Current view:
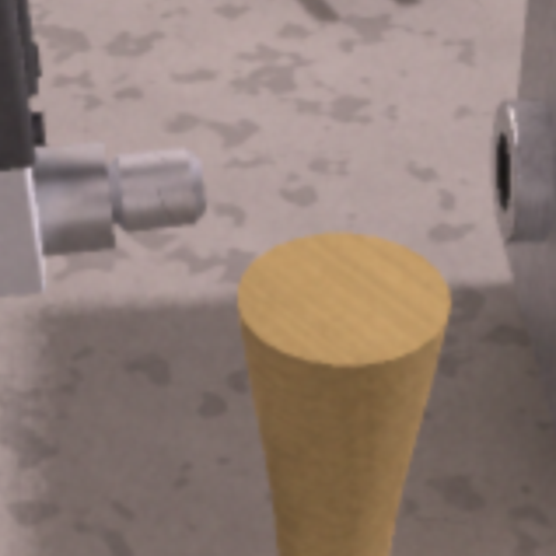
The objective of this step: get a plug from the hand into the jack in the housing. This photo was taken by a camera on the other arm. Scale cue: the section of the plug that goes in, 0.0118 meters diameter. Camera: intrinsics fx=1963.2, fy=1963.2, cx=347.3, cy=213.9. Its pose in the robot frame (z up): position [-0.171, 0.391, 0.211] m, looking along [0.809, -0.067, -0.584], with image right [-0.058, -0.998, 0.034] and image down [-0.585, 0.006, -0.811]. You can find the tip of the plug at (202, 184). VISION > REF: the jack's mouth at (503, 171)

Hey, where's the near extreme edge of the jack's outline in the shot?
(511, 171)
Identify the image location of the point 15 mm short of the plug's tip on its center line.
(103, 195)
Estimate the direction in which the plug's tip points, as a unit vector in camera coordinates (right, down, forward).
[0.99, -0.11, 0.12]
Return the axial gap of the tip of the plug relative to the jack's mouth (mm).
46.5
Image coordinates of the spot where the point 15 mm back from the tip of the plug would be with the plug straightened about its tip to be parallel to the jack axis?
(102, 187)
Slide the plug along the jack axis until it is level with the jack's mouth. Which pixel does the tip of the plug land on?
(504, 175)
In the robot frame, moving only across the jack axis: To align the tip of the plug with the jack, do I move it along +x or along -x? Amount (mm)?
0.9 mm +x
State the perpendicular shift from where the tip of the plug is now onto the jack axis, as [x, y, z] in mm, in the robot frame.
[0.9, 0.0, 0.1]
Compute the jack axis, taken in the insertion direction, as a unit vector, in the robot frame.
[0.04, -1.00, 0.00]
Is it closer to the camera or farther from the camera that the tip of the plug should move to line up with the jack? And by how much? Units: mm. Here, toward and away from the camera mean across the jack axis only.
Hard to tell from this view: somewhere between 3.0 mm closer and 10.0 mm farther. I'd look again from closer, or from another side.
